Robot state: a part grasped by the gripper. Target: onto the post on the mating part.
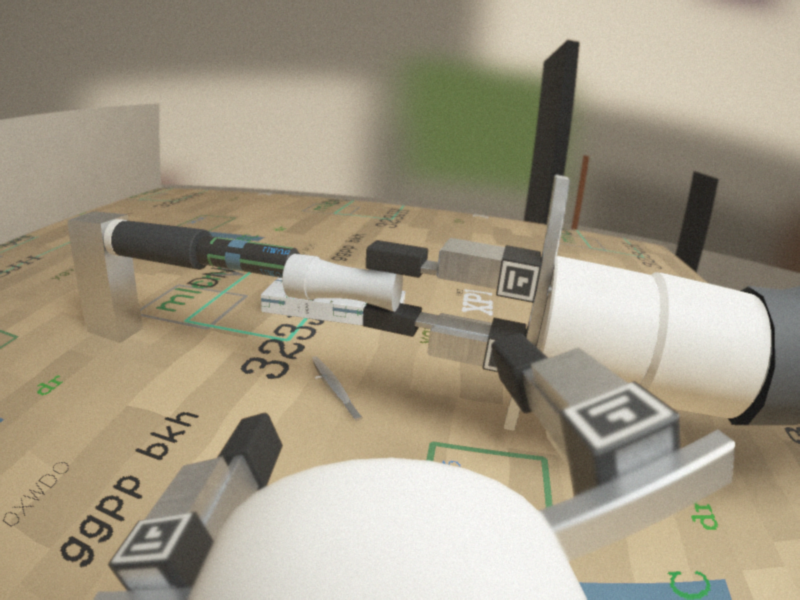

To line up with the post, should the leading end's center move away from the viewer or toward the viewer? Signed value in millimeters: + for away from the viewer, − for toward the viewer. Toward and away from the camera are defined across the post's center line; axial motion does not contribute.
+14.9
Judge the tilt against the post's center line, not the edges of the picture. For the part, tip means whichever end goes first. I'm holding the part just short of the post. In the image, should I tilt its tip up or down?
Up
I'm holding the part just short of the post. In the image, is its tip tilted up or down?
Down
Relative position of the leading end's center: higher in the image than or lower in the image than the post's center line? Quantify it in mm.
lower, 6.3 mm
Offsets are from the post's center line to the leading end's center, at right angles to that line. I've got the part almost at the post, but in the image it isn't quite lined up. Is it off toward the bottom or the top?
bottom
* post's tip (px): x=295, y=264
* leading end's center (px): x=292, y=275
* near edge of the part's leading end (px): x=282, y=274
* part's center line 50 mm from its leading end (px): x=386, y=288
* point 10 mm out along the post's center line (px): x=312, y=266
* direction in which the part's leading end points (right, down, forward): [-0.96, -0.14, 0.22]
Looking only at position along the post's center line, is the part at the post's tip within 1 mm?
no
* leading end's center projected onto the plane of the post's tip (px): x=281, y=274
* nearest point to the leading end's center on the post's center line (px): x=306, y=265
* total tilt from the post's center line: 2°
